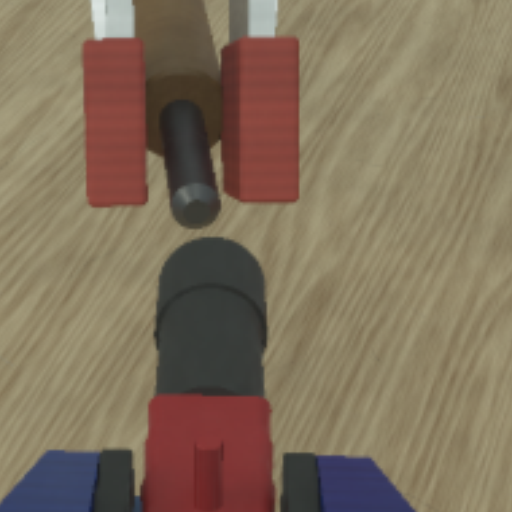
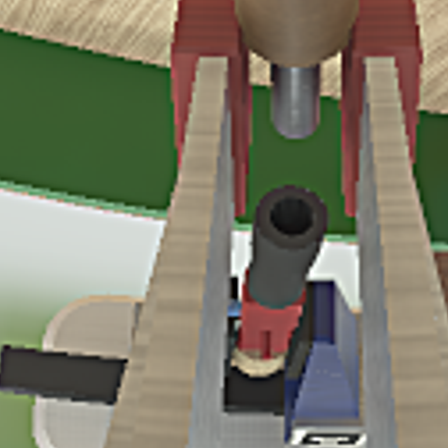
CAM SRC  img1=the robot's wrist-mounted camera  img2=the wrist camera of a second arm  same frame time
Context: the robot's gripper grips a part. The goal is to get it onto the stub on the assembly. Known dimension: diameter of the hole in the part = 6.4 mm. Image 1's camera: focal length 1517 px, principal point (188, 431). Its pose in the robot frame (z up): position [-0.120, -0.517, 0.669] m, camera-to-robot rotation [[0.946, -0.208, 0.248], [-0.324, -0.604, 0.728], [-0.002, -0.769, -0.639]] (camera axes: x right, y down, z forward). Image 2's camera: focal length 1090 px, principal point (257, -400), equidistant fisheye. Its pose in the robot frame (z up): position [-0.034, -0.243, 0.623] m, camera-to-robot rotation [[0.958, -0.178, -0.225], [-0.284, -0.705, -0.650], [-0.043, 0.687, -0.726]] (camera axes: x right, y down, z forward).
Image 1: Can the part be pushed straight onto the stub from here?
Not yet. Swing the part's rear end 4° to the right and 6° away from the viewer, pivoting on its leading end. Move the part 4.4 mm away from the viewer. Then slide it straight on.
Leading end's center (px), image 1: (211, 285)
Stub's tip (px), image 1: (196, 212)
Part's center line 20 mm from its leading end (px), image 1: (210, 377)
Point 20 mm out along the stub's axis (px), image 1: (211, 297)
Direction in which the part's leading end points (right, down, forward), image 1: [0.02, -0.50, 0.87]
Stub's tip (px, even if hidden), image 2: (296, 122)
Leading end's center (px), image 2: (292, 216)
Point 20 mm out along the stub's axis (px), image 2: (295, 177)
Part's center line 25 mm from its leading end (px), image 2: (277, 275)
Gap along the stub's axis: 25.2 mm
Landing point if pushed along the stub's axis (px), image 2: (292, 152)
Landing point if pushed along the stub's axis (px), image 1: (193, 177)

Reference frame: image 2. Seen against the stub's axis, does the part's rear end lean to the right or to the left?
Left

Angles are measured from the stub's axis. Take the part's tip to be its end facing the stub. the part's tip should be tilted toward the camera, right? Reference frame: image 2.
yes

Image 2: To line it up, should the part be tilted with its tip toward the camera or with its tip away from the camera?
Tilt it 5° with its tip toward the camera.
